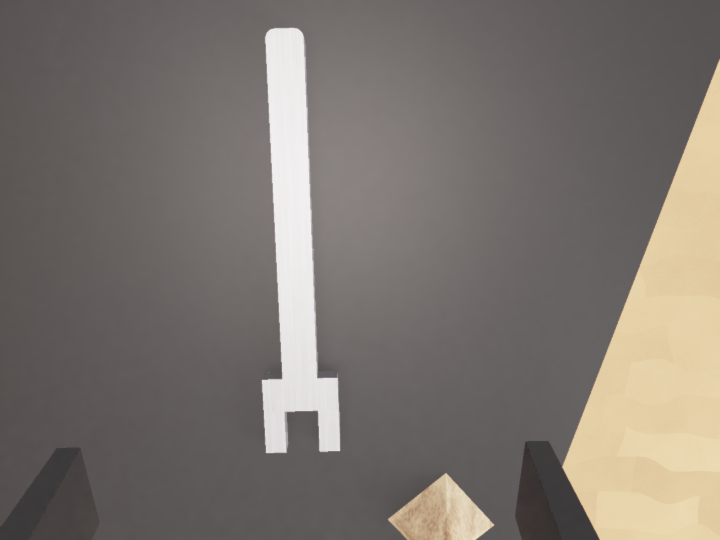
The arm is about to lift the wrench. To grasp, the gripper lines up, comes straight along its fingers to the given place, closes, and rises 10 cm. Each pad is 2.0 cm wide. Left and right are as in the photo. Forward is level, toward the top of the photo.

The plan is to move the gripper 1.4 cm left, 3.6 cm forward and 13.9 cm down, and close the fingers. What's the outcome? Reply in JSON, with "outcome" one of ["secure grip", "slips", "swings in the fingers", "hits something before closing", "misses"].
{"outcome": "misses"}

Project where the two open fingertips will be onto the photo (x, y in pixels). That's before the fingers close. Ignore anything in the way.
(190, 222) and (398, 219)

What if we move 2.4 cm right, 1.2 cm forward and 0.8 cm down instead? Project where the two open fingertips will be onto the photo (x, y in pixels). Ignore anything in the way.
(221, 409) and (630, 404)

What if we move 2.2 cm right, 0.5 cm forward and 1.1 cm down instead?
(216, 436) and (612, 430)
